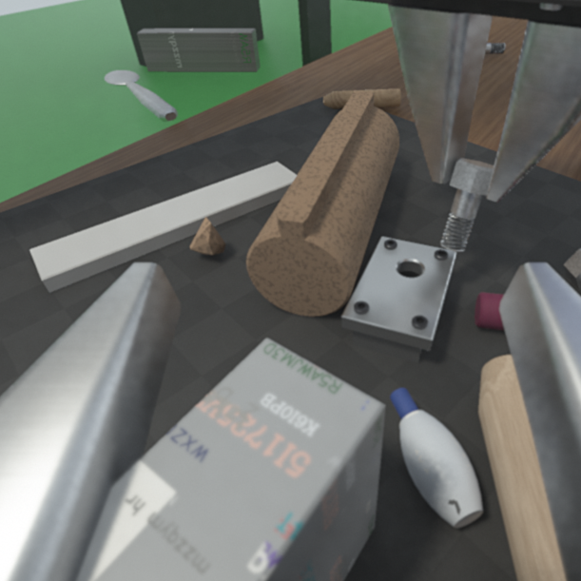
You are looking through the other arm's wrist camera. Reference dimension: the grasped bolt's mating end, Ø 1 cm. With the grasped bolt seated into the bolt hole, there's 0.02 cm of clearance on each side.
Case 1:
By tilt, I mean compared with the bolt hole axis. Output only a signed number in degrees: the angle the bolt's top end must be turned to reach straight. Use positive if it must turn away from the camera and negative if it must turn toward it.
-20
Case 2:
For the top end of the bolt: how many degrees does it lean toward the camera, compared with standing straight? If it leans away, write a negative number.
-20°
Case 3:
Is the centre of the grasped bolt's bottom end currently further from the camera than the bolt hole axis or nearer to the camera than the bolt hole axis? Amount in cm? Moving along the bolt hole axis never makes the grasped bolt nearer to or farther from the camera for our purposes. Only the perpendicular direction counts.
1.07 cm further
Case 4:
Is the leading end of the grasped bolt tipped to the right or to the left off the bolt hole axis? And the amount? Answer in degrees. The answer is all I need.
8 degrees left
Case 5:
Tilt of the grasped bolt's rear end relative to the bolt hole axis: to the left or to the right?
right
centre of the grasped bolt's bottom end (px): (452, 247)
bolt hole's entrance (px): (410, 268)
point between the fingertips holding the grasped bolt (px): (473, 184)
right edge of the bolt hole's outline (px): (423, 270)
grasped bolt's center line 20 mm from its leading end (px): (467, 198)
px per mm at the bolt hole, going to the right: 2.6
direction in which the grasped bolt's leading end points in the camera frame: [-0.19, 0.89, 0.41]
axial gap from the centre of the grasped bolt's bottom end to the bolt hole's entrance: 0.46 cm
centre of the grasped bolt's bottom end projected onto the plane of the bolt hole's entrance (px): (450, 256)
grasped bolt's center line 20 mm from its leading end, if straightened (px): (460, 204)
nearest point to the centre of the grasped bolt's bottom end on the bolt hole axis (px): (411, 258)
